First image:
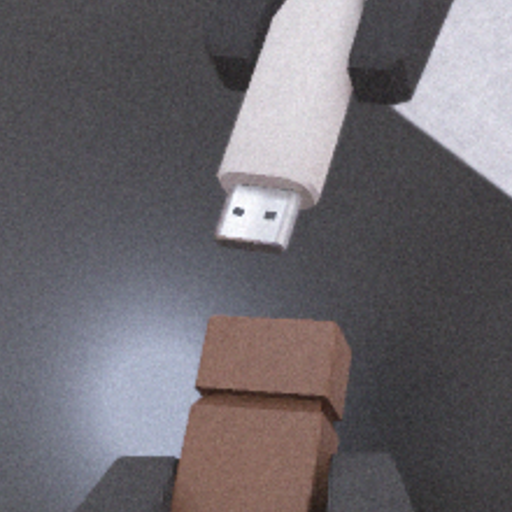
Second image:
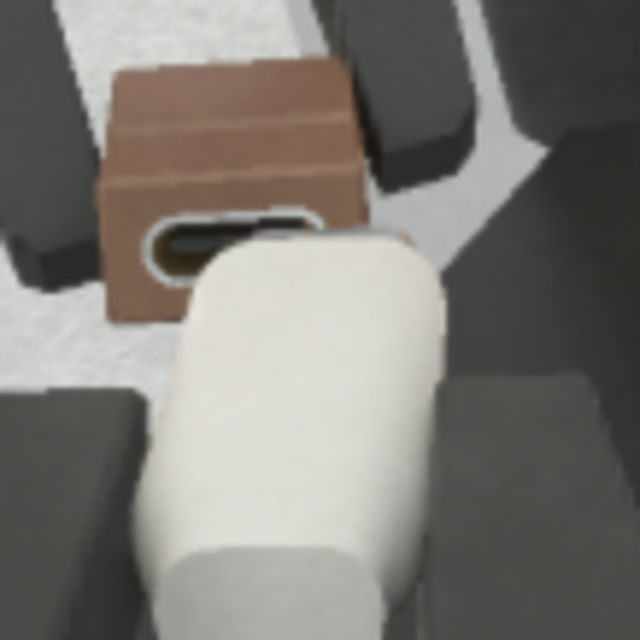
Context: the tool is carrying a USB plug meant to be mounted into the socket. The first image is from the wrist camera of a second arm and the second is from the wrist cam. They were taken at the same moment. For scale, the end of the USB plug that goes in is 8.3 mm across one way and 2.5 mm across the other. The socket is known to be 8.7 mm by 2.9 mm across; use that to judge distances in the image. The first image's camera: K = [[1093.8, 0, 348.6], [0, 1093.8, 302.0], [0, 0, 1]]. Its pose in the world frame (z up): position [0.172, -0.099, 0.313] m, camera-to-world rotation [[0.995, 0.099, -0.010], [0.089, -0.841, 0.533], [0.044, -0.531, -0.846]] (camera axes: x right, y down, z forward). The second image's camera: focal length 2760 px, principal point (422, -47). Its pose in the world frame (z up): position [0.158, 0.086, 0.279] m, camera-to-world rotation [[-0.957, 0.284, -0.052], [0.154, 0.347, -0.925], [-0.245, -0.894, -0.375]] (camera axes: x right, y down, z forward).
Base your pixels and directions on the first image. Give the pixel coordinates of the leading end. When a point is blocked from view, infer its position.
(248, 246)
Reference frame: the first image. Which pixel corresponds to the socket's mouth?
(281, 332)
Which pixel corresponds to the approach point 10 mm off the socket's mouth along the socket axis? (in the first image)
(297, 247)
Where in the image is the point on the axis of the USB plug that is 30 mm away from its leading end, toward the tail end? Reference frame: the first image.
(320, 27)
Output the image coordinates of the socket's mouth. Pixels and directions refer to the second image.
(236, 247)
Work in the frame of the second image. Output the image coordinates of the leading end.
(329, 250)
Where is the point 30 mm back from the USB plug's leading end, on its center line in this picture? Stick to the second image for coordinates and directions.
(280, 543)
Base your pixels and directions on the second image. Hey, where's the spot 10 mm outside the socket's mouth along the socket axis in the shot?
(237, 314)
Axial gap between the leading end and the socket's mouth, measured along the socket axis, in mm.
9 mm
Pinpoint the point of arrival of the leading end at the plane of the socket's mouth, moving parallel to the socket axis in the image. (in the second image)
(322, 196)
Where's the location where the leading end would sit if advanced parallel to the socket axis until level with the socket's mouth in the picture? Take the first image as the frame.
(233, 320)
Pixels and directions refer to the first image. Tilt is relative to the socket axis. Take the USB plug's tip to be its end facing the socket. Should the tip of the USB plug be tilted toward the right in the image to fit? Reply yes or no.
yes
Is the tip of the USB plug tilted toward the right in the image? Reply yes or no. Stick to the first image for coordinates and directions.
no
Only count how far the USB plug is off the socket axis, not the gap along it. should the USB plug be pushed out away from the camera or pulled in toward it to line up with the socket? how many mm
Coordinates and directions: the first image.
pushed out away from the camera, 1 mm
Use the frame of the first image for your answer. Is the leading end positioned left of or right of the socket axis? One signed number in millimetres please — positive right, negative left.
-5
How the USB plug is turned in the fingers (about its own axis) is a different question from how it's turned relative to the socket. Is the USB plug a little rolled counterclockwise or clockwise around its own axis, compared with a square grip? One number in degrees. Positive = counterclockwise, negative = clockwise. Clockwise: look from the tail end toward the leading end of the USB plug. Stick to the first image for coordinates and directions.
0
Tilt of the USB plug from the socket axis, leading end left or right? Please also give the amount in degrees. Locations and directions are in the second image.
Right, 6°
